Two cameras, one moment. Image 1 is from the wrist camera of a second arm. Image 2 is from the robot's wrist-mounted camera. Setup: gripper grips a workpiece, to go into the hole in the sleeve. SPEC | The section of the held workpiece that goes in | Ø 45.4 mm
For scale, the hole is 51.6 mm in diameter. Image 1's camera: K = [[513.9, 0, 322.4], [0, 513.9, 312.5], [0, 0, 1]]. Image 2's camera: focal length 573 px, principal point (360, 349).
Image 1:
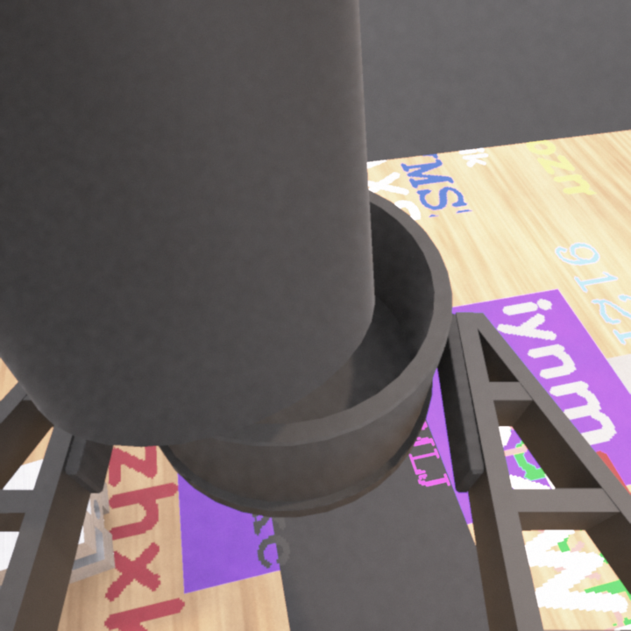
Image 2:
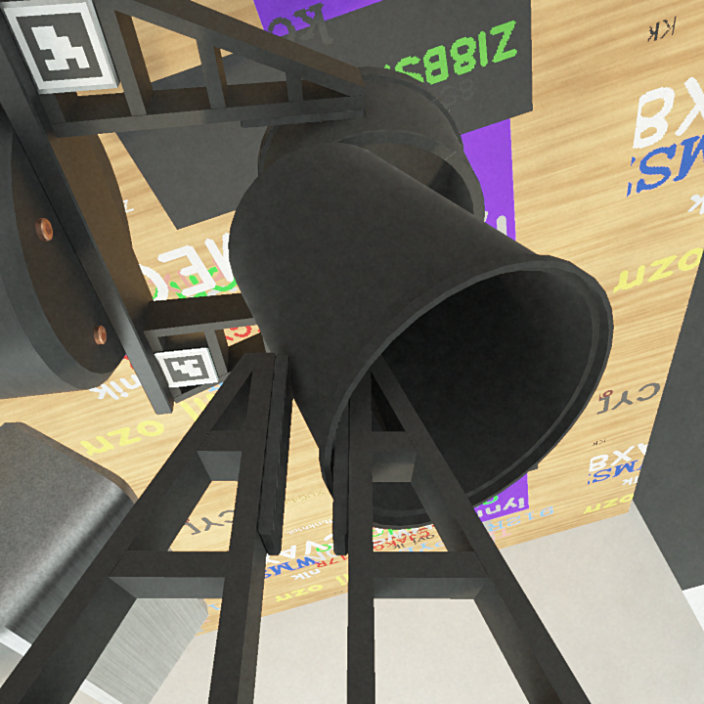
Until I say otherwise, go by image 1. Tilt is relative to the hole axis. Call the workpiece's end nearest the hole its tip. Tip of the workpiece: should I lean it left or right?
Left.
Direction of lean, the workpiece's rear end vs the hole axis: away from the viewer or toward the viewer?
Away
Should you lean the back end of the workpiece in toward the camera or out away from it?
toward
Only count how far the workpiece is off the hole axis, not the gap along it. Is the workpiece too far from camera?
No
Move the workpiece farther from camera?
Yes
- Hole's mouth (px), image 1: (281, 281)
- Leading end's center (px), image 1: (205, 312)
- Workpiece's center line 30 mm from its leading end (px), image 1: (125, 72)
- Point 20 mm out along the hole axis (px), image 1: (272, 189)
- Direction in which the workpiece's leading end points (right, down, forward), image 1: [0.14, 0.80, 0.58]
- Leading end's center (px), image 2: (323, 240)
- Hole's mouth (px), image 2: (377, 235)
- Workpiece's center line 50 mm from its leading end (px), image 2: (433, 362)
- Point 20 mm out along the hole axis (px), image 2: (390, 285)
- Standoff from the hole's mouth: 11.3 mm
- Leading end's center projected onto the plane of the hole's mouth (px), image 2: (318, 212)
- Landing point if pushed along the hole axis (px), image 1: (219, 355)
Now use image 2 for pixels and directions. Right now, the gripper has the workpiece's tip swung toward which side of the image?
Left
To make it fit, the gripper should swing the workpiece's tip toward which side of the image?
Right
